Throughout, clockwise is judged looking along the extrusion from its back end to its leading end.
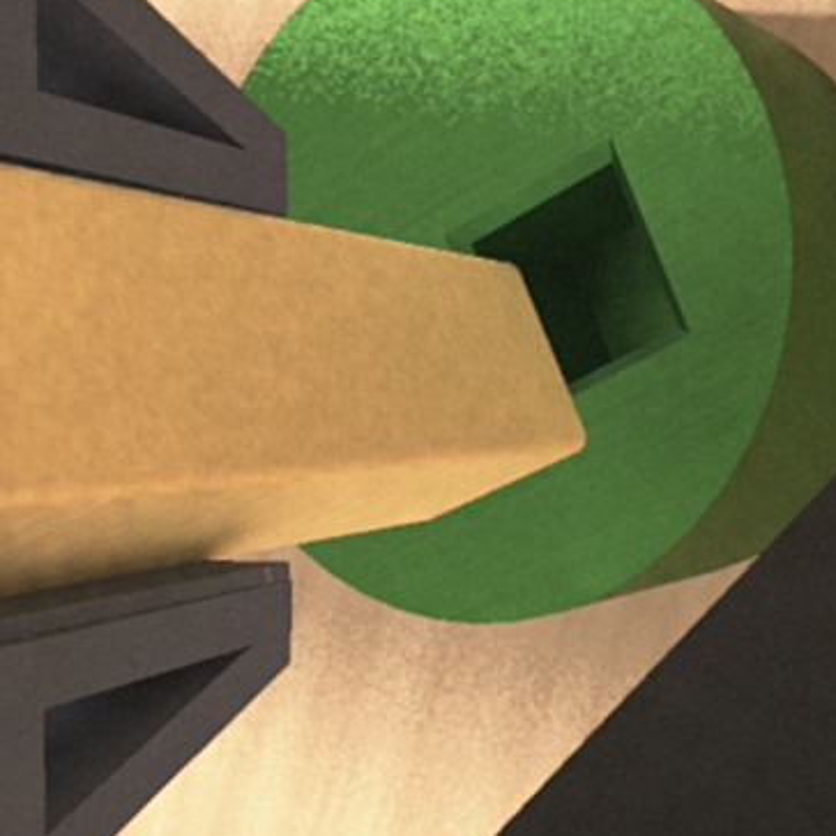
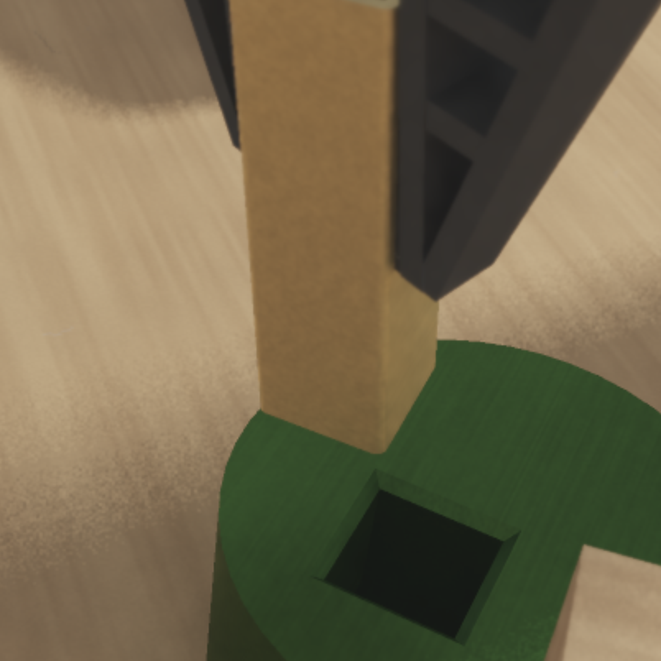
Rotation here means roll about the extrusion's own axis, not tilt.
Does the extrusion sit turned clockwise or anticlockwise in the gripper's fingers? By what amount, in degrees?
Anticlockwise, 23°
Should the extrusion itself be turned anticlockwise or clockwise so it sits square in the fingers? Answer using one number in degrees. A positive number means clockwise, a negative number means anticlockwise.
23
